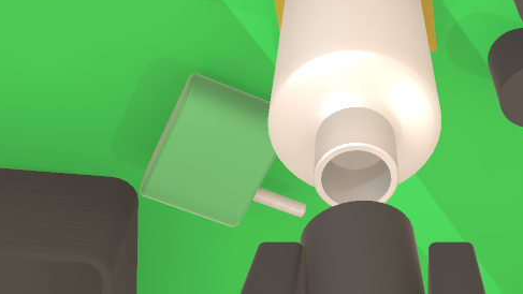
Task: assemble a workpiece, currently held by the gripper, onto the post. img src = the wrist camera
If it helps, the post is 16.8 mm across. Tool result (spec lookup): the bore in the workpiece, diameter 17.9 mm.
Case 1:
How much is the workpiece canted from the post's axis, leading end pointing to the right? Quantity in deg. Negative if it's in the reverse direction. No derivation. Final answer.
-4.1
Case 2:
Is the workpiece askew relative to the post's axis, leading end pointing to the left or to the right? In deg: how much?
Left, 4.1°
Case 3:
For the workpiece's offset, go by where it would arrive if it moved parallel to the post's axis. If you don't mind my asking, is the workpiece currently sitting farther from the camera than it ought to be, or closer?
farther
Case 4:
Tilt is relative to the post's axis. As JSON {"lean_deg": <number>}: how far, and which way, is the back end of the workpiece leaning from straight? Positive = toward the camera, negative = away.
{"lean_deg": -8.3}
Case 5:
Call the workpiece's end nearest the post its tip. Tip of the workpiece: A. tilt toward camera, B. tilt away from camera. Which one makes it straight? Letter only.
B
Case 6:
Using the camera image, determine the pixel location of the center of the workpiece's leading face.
[357, 239]
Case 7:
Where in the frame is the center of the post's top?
[356, 179]
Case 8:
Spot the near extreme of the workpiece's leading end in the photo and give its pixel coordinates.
[357, 199]
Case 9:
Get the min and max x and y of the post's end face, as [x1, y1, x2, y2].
[313, 143, 398, 213]
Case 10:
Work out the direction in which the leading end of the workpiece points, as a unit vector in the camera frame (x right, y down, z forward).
[-0.13, -0.56, 0.82]
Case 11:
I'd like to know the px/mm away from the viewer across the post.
4.1
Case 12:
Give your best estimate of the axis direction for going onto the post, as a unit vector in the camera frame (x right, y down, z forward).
[-0.06, -0.43, 0.90]
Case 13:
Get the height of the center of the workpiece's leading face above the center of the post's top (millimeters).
15.6 mm
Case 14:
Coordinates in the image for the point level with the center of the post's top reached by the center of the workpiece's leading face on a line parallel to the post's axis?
[356, 186]
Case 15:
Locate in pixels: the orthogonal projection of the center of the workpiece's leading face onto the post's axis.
[357, 232]
